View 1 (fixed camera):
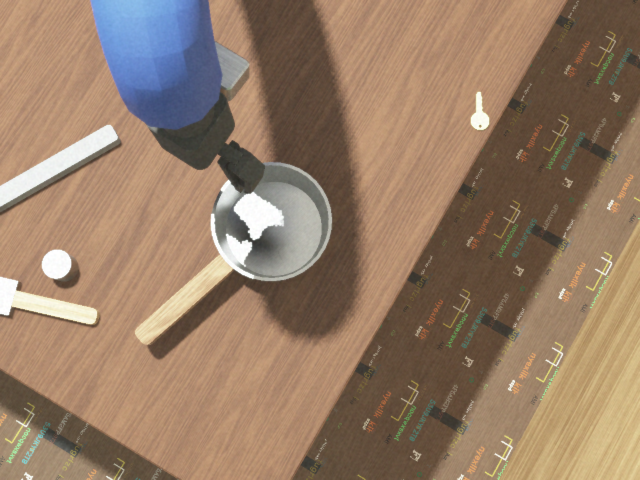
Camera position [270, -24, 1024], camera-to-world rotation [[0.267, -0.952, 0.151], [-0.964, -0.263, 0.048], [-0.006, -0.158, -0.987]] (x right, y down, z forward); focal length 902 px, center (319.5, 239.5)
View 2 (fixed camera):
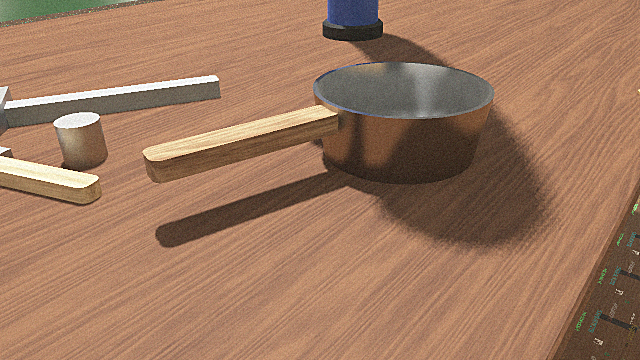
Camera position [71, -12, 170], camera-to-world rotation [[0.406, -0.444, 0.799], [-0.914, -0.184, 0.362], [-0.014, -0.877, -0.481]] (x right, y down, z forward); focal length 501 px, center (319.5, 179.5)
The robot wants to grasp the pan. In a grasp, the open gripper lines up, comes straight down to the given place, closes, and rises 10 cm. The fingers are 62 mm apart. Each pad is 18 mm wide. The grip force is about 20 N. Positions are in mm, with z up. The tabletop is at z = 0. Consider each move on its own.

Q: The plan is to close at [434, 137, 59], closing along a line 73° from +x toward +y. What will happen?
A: The fingers miss it, and close on air.

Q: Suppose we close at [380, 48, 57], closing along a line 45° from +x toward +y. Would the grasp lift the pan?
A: No
